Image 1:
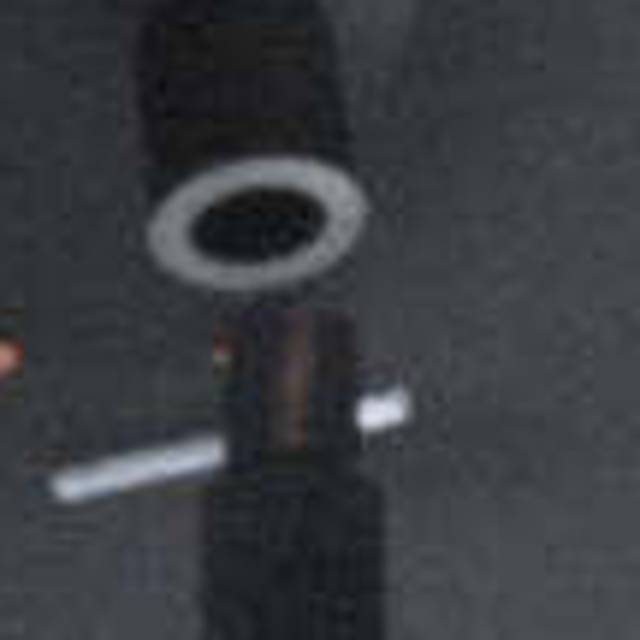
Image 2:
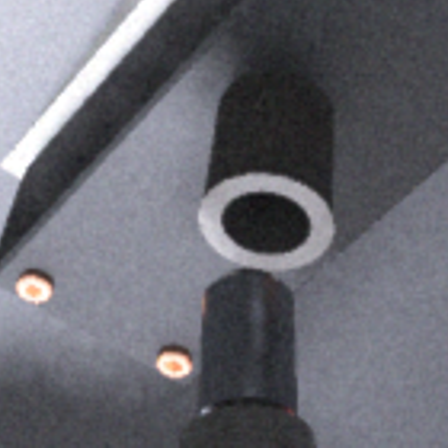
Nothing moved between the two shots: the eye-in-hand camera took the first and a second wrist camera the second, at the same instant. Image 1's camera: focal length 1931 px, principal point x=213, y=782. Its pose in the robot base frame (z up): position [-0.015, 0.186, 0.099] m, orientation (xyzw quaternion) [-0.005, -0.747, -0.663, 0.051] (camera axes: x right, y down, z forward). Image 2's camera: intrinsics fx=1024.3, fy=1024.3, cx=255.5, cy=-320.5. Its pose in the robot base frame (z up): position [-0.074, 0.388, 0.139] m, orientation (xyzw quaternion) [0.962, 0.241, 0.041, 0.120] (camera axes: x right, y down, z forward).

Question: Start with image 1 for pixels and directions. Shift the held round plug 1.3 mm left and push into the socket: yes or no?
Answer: No. Tilt the held round plug's back end 7° right and 3° to the far side, pivoting on its tip. Then make that move, and slide it straight in.
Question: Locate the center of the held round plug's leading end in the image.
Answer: x=290, y=322
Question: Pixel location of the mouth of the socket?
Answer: x=257, y=226
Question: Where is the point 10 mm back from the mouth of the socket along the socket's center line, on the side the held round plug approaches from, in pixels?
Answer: x=275, y=352
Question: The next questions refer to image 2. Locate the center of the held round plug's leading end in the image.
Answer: x=248, y=286
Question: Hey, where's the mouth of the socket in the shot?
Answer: x=266, y=223
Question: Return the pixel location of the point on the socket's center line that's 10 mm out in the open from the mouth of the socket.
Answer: x=257, y=311
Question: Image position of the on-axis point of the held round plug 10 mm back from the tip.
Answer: x=247, y=393
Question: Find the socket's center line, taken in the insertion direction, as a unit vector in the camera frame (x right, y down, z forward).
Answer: [0.09, -0.40, 0.91]
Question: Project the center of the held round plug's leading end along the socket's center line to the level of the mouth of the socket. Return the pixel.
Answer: x=255, y=219
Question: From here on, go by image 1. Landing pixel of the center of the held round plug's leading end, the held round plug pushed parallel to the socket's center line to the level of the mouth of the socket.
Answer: x=275, y=224
